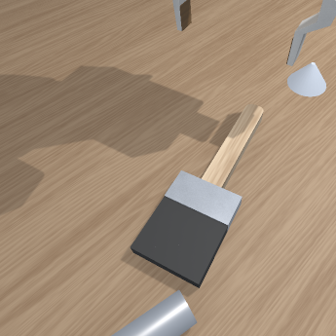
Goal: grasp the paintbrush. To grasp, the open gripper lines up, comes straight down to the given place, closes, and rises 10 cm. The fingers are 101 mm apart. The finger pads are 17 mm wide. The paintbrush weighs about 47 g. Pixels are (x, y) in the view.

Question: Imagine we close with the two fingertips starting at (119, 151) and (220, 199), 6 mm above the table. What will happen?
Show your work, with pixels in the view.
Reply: Way in: a finger hits the paintbrush at (216, 203).
Answer: A finger hits the paintbrush on the way in.
